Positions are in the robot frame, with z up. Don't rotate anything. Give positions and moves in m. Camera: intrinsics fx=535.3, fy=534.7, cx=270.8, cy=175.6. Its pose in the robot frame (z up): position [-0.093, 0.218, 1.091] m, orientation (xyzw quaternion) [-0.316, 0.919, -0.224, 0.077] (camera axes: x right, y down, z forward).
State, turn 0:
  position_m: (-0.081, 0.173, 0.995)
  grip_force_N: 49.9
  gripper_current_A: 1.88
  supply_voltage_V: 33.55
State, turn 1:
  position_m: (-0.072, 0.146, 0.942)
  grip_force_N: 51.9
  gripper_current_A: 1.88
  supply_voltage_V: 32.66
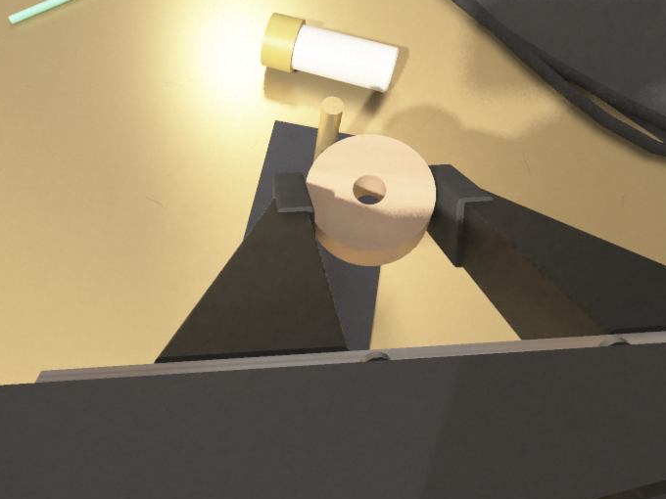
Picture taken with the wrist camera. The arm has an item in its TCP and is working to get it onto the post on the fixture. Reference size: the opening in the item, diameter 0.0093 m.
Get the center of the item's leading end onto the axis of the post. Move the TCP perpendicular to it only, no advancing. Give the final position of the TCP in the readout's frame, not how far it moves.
(-0.041, 0.120, 0.942)
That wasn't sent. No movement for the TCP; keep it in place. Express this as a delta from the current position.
(0.000, 0.000, 0.000)
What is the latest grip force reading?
51.9 N
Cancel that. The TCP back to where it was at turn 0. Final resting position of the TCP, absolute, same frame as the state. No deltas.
(-0.081, 0.173, 0.995)
